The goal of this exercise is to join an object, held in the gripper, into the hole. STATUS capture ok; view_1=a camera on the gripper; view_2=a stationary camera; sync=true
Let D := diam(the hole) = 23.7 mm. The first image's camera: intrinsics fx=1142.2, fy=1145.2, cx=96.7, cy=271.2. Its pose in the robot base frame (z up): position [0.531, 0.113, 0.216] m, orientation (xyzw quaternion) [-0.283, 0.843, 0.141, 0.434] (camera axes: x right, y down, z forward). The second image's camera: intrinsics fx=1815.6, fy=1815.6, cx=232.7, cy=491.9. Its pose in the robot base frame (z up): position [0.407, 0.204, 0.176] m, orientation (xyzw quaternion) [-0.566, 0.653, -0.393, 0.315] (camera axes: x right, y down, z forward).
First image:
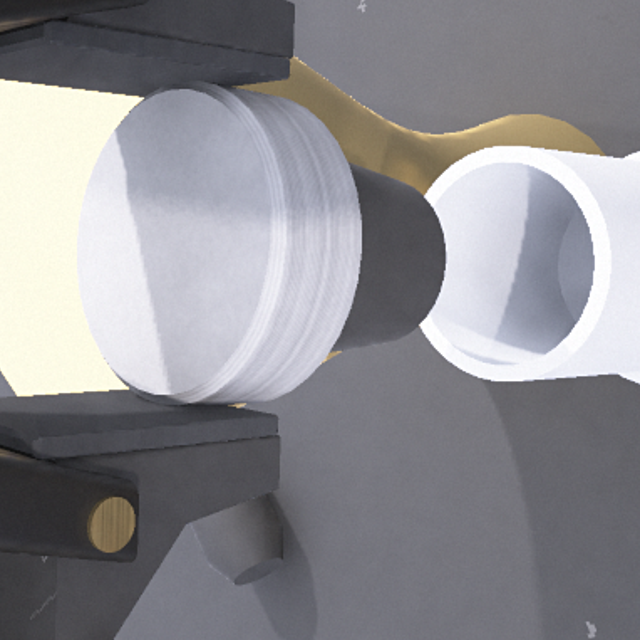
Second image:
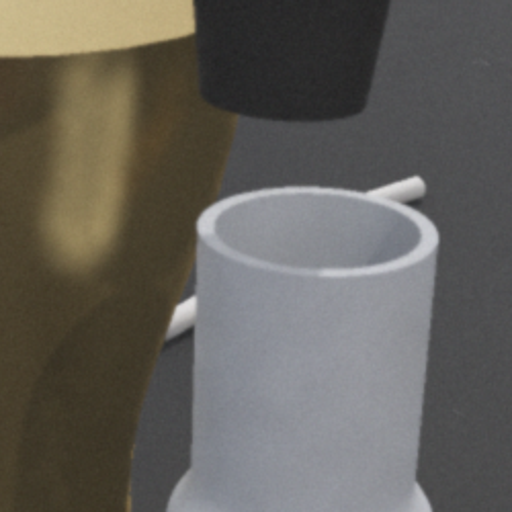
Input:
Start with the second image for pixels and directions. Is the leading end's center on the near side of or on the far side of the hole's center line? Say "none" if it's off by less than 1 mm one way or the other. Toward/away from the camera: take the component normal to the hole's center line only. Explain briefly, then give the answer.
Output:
The second image: leading end at (283, 97), hole at (317, 229)
The first image: leading end at (377, 260), hole at (499, 263)
Let g be the gap along the axis, d the offset away from the second image's camera, and s the offset to the right in the second image
s ≈ -4.7 mm
In the second image it looks 14.3 mm out along the axis: 0.93 g + 0.36 d = 14.3
In the first image it looks 0.0 mm across the axis (down is positive): -0.74 d - 0.67 s = 0.0
Solving: g = 13.7 mm, d = 4.3 mm
Answer: far side
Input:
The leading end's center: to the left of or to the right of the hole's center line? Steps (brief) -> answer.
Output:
Leading end at (283, 97), hole at (317, 229)
Gap along the axis ≈ 13.7 mm
Pushed straight in, it lands at (277, 213)
Its miss has a component of 41.0 px left
Scale that way ≈ 8.73 px/mm
Offset = 41.0 / 8.73 = 4.7 mm
Answer: left
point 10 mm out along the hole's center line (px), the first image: (445, 262)
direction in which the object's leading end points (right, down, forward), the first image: [0.81, 0.05, 0.58]
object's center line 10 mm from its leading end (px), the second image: (290, 7)
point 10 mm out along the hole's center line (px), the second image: (322, 144)
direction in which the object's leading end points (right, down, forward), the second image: [-0.06, 0.88, 0.46]
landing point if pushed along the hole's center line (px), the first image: (453, 262)
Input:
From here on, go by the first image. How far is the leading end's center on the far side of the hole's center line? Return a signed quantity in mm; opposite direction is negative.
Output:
6.4
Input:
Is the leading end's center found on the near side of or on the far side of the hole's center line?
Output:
far side
